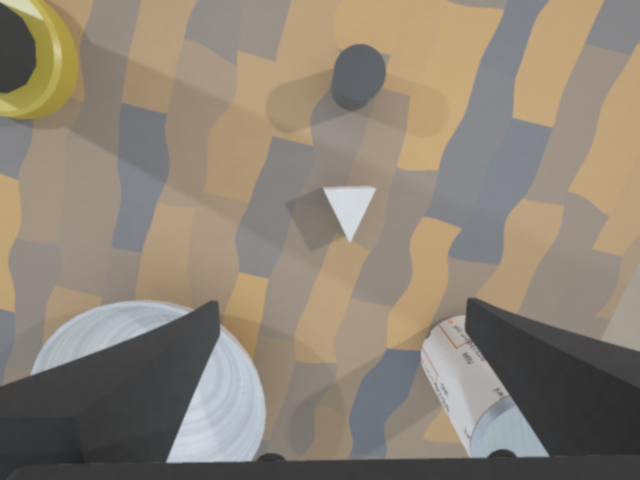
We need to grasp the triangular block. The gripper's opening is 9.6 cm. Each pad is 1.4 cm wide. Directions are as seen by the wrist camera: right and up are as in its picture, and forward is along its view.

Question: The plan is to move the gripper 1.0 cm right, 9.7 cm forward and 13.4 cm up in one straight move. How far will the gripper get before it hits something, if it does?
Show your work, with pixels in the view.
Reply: Path of the gripper's tip: (343, 315) to (348, 84)
Height above the table: 15.9 cm to 3.4 cm
Nothing is in the way.
Answer: All the way

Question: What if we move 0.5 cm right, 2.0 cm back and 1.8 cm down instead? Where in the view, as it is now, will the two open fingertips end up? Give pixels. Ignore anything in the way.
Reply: (216, 384) and (505, 380)

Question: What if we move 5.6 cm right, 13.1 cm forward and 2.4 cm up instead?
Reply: (342, 248) and (466, 246)

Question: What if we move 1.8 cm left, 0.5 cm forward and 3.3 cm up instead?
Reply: (179, 233) and (415, 230)

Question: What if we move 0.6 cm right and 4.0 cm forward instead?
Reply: (254, 299) and (444, 296)

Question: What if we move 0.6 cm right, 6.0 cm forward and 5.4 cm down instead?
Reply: (260, 389) and (430, 386)

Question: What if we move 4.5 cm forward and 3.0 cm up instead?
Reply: (245, 240) and (429, 238)

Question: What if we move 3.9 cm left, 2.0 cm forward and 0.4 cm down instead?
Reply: (146, 315) and (360, 312)

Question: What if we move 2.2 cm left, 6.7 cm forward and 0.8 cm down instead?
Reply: (215, 305) and (379, 303)
